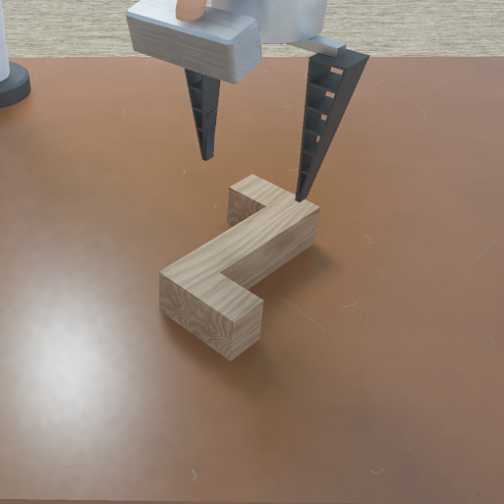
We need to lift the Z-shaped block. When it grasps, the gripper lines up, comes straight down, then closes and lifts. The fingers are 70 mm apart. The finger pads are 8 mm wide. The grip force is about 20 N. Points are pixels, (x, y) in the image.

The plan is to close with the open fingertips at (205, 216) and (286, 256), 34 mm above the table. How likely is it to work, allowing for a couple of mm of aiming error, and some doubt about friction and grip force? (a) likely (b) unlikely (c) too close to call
c
